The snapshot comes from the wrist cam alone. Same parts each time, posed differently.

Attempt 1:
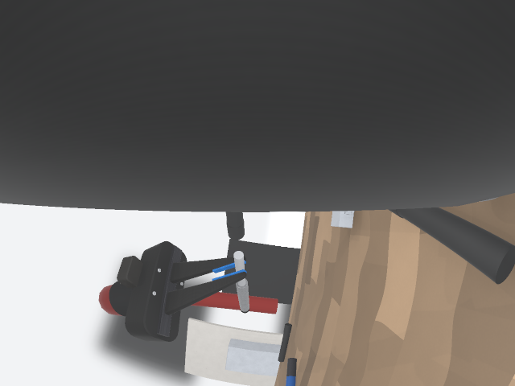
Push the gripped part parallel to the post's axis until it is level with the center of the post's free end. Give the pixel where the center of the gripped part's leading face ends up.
(238, 255)
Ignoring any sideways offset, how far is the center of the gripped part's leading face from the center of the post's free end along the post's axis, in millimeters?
34.1 mm

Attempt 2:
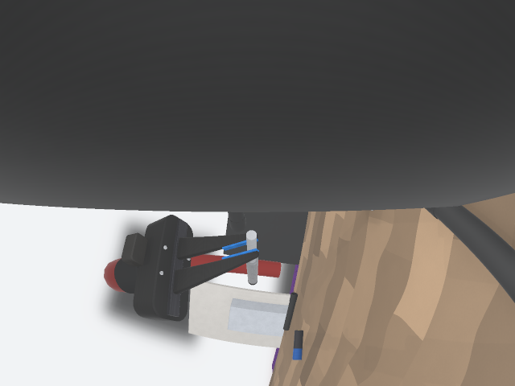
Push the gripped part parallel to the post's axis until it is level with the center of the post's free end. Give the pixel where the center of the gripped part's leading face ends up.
(239, 231)
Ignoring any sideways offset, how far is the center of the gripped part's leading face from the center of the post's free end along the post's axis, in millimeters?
11.4 mm

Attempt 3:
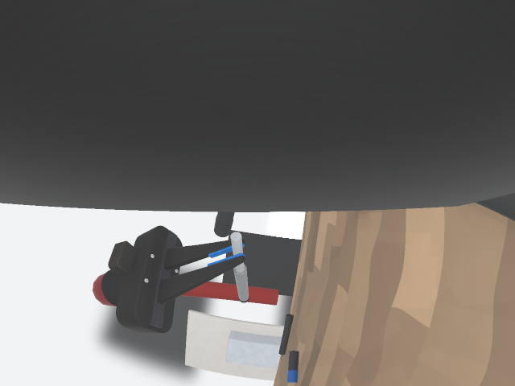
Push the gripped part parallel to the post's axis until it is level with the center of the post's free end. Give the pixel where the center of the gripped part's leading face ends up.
(223, 235)
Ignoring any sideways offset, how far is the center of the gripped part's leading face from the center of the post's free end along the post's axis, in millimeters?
7.8 mm

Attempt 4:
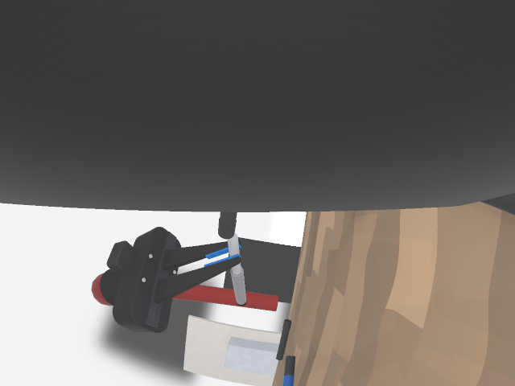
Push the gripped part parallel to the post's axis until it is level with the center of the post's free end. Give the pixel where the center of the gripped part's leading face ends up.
(227, 238)
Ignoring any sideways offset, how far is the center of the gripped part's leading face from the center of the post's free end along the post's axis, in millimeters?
8.6 mm

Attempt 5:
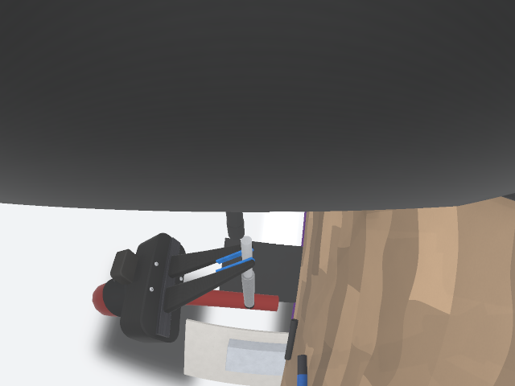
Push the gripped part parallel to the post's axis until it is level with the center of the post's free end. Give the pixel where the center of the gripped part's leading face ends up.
(236, 238)
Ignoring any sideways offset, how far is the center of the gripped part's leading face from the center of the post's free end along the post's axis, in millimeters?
7.0 mm

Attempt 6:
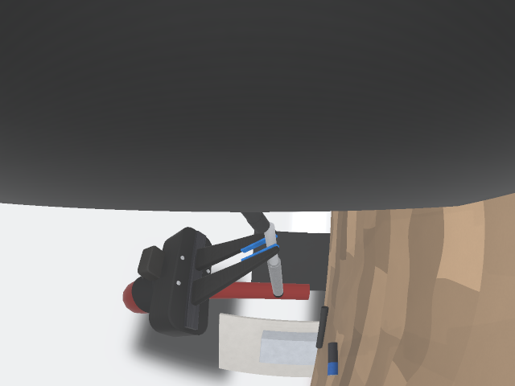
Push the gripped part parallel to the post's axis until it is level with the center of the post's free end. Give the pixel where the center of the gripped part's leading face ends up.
(262, 228)
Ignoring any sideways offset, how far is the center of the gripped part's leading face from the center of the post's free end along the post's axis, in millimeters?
2.4 mm

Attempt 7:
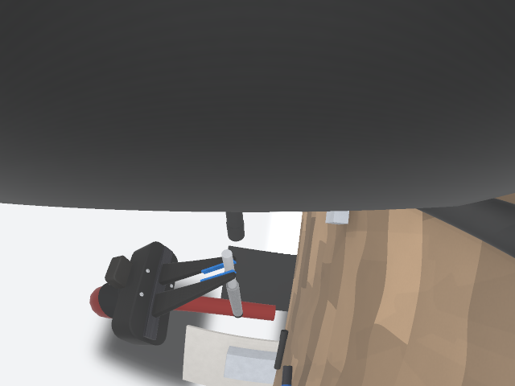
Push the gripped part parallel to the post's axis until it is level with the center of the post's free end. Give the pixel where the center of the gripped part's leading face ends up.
(237, 250)
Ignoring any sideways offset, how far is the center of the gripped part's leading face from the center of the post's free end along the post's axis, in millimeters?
22.0 mm

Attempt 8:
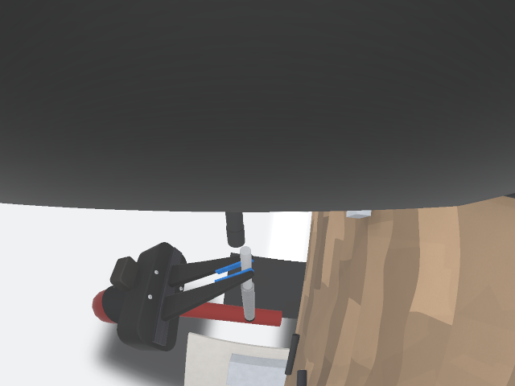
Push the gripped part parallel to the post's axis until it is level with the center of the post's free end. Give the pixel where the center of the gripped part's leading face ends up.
(237, 251)
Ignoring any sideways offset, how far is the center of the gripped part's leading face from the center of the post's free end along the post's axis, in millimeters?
12.7 mm
